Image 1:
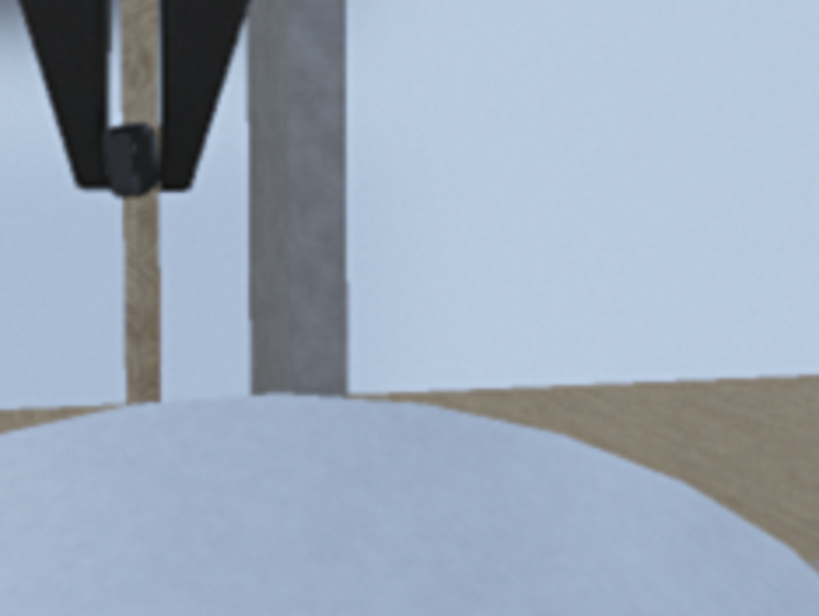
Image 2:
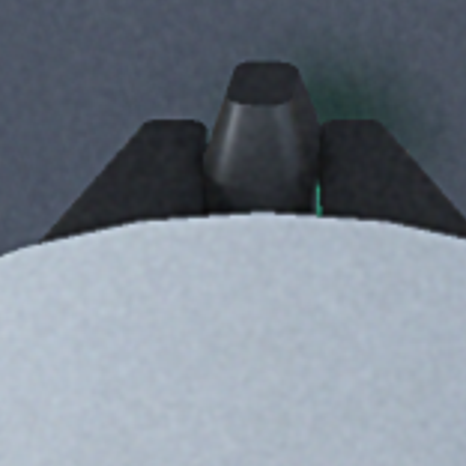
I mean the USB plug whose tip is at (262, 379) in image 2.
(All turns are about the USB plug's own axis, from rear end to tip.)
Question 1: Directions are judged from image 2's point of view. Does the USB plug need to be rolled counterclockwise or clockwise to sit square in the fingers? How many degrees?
Counterclockwise, 8°
